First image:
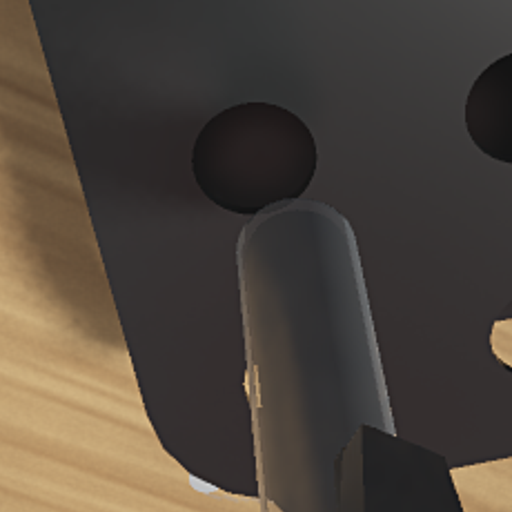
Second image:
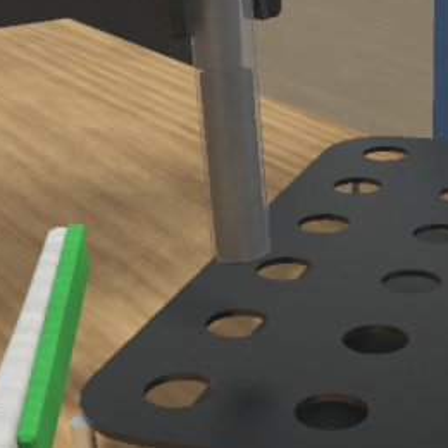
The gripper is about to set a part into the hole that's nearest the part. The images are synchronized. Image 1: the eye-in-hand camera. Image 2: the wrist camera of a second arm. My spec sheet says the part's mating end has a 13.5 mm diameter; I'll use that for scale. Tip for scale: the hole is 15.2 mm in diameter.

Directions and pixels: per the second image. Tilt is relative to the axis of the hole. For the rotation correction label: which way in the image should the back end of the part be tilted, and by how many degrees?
Right, 2°

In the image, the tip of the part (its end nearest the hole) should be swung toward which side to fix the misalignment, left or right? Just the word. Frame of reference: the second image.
left

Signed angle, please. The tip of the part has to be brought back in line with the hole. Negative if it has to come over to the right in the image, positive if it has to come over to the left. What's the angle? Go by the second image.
2°

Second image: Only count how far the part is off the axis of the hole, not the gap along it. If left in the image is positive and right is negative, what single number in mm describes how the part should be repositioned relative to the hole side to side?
+2 mm

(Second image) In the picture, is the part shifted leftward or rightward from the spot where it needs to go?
It's shifted rightward.

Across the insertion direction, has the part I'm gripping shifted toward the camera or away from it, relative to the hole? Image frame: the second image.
It has shifted toward the camera.

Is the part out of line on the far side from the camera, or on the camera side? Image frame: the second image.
On the camera side, 3 mm.

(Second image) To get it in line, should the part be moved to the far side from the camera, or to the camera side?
To the far side from the camera, 3 mm.
